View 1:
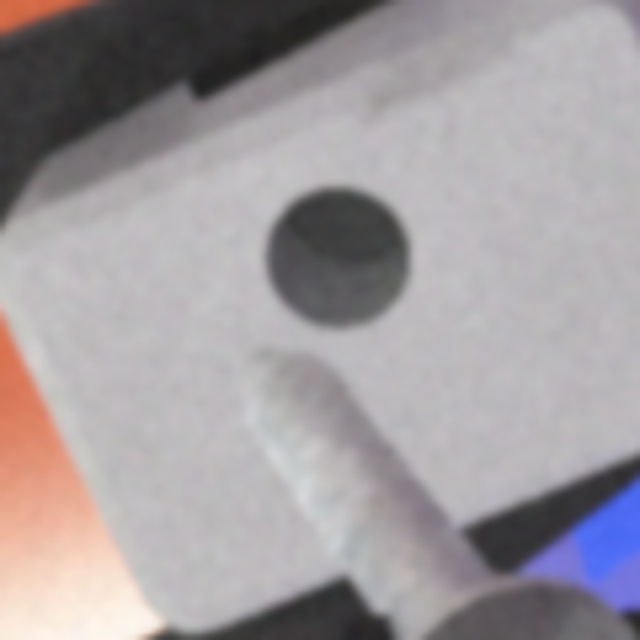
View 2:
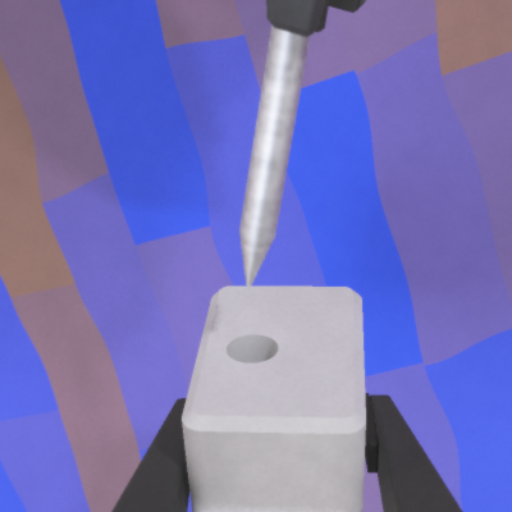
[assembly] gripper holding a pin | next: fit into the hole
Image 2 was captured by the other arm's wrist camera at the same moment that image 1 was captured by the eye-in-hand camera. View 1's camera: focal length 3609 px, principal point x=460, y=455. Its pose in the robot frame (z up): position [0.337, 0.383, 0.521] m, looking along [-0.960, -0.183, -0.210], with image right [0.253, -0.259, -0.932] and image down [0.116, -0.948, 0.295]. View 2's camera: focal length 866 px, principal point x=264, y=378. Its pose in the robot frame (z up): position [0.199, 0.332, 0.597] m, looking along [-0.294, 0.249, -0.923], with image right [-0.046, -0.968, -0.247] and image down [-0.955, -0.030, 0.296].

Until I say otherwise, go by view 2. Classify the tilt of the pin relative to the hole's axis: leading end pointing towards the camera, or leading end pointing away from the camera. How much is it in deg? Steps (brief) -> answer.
If it were straight, the pin would be seen about 61° from end-on
It's seen about 74° from end-on
Its tail end leans 74 - 61 = 13° away from the camera, so its leading end points towards the camera
Answer: towards, 13 deg
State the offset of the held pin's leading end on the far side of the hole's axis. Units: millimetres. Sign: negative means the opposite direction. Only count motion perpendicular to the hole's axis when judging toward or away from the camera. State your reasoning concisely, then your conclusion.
View 2: leading end at x=248, y=285, hole at x=252, y=348
View 1: leading end at x=259, y=353, hole at x=338, y=258
Let g be the gap along the axis, d the offset away from view 2's camera, and s the offset to the right in view 2
s ≈ -0.1 mm
In view 2 it looks 7.9 mm out along the axis: 0.84 g + 0.55 d = 7.9
In view 1 it looks 4.9 mm out along the axis: 0.23 g - 0.65 d + 0.72 s = 4.9
Solving: g = 11.7 mm, d = -3.5 mm
Answer: -3.5
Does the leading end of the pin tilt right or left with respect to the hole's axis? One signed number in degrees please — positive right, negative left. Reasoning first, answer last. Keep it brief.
Leading end at x=248, y=285
20 mm back along its center line: x=276, y=120
If it were straight, that would be at x=240, y=126
The difference has a component of 36.6 px right
At about 8.82 px/mm, that's 36.6 / 8.82 = 4.1 mm
Its tail end leans asin(4.1 / 20) = 12° that way, so its leading end points left
Answer: -12
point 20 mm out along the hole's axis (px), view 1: x=316, y=363
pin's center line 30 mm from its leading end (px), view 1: x=438, y=600
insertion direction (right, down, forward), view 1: [0.01, -0.28, 0.96]
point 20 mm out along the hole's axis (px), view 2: x=245, y=211
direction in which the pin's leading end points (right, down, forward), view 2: [-0.16, 0.91, 0.37]
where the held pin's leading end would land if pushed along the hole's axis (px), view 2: x=252, y=362
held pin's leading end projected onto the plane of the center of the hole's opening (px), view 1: x=275, y=292
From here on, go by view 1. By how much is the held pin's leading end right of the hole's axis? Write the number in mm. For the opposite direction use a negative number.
-3.0
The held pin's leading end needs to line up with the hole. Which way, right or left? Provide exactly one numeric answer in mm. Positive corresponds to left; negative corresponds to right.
-3.0
